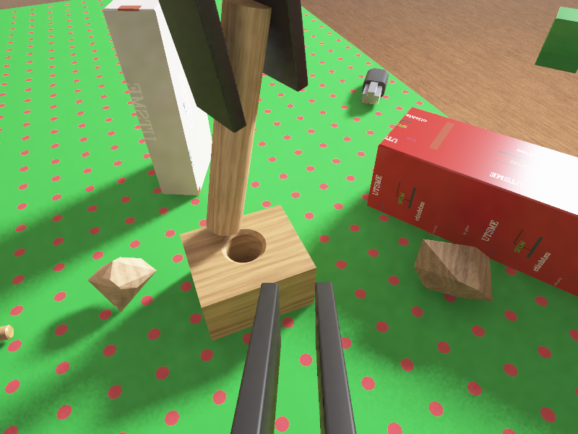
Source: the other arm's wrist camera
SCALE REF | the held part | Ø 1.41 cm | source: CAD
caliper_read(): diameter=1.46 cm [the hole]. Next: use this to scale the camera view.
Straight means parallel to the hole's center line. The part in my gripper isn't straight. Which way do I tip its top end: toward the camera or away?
Toward the camera.

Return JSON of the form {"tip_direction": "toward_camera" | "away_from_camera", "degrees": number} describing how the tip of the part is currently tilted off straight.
{"tip_direction": "toward_camera", "degrees": 7}

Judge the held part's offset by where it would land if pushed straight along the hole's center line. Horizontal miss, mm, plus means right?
-6 mm

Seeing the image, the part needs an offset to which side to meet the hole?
The right

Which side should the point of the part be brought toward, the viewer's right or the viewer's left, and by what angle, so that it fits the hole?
The viewer's right, 13°

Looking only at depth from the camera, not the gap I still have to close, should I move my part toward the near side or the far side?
Toward the near side.
